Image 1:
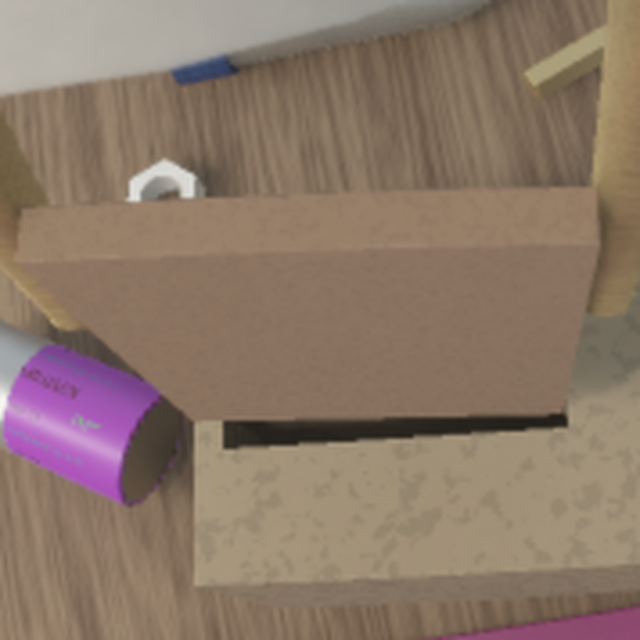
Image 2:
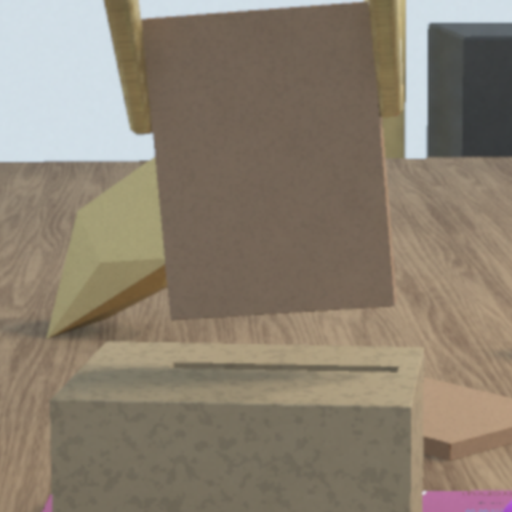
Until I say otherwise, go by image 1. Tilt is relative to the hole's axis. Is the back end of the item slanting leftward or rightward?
It slants rightward.

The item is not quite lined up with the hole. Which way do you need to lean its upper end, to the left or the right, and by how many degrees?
To the left, 5°
